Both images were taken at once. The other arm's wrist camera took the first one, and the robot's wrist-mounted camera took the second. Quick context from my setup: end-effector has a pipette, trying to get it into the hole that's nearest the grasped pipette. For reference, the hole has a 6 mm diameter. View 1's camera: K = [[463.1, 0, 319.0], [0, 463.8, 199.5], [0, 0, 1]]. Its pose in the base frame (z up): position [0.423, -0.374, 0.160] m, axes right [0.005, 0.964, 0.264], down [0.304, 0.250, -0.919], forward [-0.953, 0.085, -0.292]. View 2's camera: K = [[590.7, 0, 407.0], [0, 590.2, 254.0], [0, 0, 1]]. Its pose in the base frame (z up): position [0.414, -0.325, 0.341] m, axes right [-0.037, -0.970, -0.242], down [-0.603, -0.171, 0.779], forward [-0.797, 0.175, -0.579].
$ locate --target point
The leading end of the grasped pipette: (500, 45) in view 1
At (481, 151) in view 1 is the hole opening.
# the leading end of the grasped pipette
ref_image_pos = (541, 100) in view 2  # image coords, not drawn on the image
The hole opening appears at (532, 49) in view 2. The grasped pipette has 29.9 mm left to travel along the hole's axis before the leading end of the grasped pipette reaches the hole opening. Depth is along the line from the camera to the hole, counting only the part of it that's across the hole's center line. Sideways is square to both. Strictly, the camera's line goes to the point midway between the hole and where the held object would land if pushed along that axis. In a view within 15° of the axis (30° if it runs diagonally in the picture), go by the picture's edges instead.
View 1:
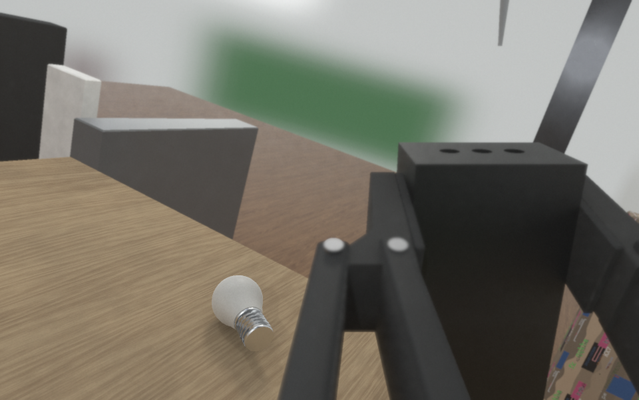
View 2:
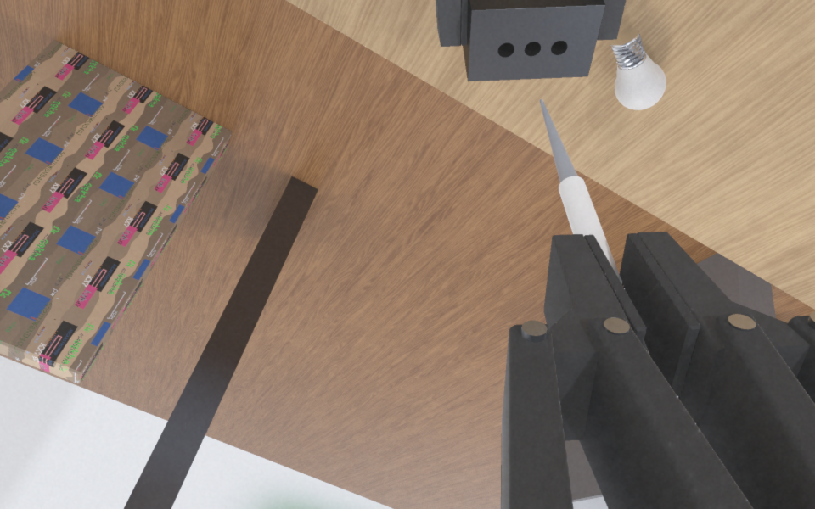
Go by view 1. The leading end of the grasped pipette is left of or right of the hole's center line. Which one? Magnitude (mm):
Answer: Right, 2 mm
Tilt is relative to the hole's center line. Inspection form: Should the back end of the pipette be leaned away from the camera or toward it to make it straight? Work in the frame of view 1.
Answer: The back end should be leaned 4° away from the camera.
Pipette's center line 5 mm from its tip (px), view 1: (501, 26)
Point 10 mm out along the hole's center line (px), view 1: (485, 117)
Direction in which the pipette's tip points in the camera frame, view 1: [0.04, 0.93, 0.37]
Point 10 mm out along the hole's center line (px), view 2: (537, 65)
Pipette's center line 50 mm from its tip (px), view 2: (577, 204)
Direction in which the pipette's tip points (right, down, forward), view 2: [-0.06, -0.75, 0.66]
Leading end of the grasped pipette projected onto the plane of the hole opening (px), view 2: (527, 49)
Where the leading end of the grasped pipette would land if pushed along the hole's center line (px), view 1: (487, 151)
